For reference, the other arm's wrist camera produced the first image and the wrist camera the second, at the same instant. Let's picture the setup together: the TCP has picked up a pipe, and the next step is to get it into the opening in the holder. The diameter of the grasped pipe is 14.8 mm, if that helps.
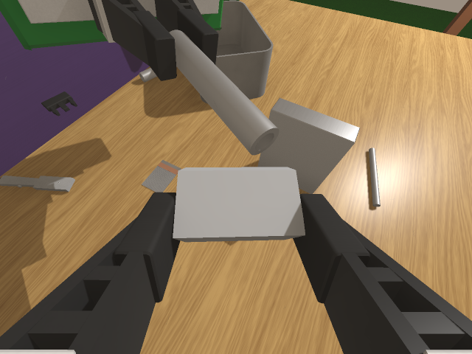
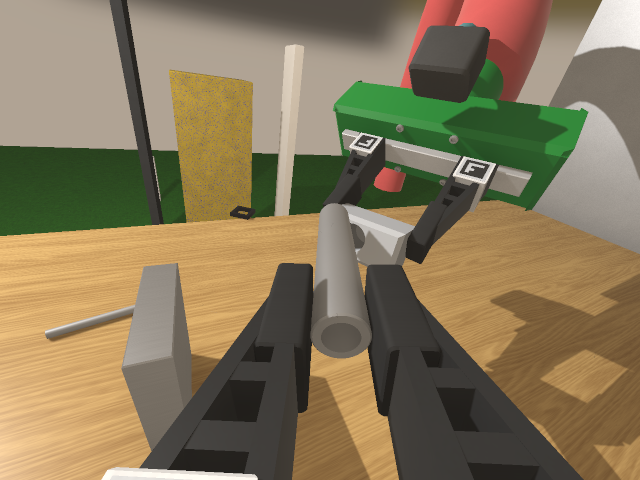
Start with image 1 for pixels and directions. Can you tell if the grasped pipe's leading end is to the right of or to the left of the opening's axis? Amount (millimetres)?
10 mm right

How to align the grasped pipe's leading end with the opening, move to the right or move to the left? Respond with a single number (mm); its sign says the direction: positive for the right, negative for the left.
-10

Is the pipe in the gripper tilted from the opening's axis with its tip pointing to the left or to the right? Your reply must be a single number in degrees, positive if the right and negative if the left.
33

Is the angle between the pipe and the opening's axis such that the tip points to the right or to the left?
Right

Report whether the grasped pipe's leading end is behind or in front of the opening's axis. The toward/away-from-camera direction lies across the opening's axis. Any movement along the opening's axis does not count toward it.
In front
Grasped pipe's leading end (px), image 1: (264, 142)
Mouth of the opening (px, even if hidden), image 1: (243, 175)
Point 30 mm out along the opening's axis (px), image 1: (240, 118)
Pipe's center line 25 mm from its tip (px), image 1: (230, 104)
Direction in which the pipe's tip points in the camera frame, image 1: [0.56, 0.74, -0.37]
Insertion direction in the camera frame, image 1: [0.02, 0.93, -0.36]
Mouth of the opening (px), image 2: (351, 237)
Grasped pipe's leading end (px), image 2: (333, 217)
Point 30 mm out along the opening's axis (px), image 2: (322, 250)
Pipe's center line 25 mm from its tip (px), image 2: (335, 238)
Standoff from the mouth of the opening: 11 mm
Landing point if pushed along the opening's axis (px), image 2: (343, 214)
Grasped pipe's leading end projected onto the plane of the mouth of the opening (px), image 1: (266, 165)

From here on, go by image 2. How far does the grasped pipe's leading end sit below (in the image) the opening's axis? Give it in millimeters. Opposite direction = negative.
-13
